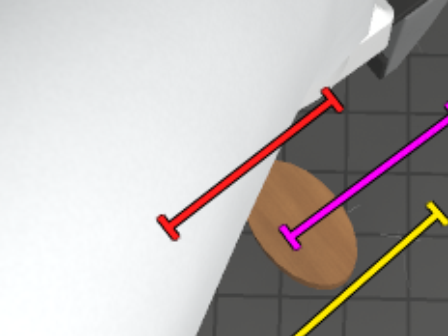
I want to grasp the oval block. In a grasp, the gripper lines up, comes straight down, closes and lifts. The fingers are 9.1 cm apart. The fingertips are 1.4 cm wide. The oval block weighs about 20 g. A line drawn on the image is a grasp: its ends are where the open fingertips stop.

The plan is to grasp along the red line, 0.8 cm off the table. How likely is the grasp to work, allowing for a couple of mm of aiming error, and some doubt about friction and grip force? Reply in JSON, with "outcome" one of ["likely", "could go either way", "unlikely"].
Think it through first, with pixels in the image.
Open fingertips: (168, 227) and (332, 99)
Way in: clear.
The fingers overlap it by 1.1 cm from their tips.
They meet a corner or a slope.
That's too steep for friction to hold.
Answer: {"outcome": "unlikely"}
